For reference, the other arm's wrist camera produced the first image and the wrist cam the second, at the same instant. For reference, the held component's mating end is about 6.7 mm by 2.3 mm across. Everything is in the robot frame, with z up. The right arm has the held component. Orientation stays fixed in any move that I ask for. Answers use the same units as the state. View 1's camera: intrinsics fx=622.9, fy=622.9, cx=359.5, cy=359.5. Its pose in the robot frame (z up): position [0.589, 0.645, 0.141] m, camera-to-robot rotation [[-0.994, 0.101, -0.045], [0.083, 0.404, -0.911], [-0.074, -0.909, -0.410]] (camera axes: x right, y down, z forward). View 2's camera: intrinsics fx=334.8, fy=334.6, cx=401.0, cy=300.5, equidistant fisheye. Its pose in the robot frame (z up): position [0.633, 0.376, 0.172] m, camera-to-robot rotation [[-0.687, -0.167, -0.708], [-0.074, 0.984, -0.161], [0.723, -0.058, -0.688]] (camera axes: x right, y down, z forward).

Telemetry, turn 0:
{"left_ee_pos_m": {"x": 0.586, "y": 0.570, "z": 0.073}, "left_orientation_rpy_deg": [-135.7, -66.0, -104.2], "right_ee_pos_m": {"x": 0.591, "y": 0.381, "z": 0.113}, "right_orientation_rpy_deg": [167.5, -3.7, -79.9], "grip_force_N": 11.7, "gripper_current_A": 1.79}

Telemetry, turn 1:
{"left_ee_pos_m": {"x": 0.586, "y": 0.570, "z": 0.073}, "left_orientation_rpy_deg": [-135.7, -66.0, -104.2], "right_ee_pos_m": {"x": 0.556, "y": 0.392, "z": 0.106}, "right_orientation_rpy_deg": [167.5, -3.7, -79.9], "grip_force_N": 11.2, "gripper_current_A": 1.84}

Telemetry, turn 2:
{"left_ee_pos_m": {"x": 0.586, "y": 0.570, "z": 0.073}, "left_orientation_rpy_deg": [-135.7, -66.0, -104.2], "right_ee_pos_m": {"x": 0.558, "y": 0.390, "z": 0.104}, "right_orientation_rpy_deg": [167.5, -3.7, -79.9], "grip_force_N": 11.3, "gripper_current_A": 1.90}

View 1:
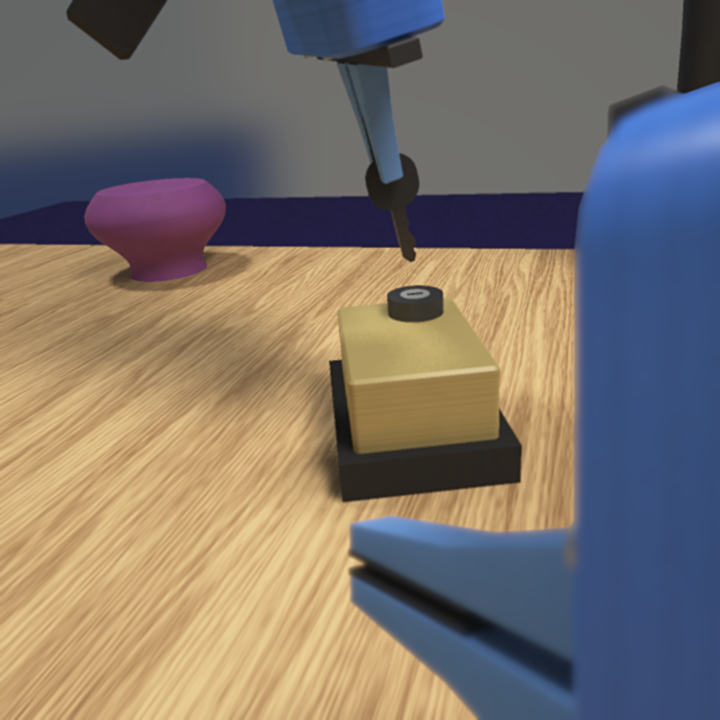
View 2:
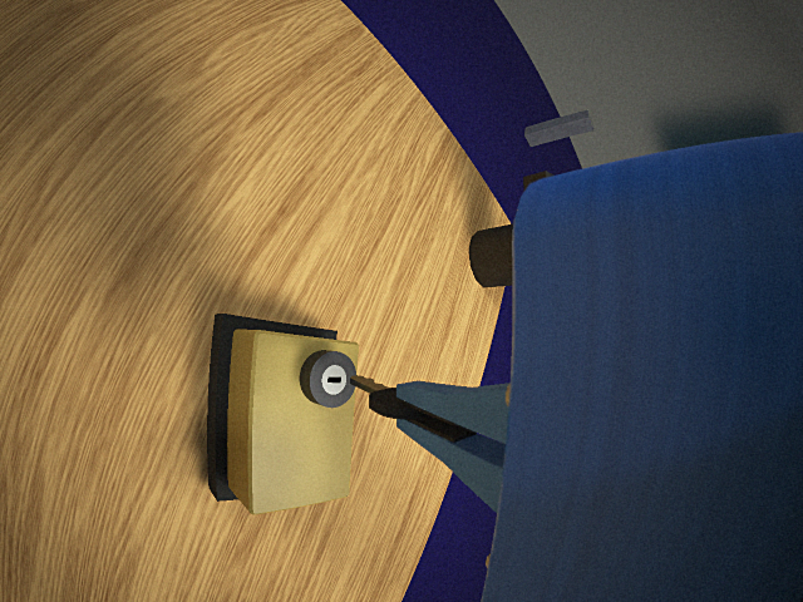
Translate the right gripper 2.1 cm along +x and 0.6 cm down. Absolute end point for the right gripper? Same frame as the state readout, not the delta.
{"x": 0.579, "y": 0.390, "z": 0.098}
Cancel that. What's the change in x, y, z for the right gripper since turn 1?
{"x": 0.002, "y": -0.002, "z": -0.002}
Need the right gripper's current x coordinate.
0.558 m
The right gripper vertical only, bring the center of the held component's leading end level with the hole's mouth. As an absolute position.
{"x": 0.558, "y": 0.390, "z": 0.090}
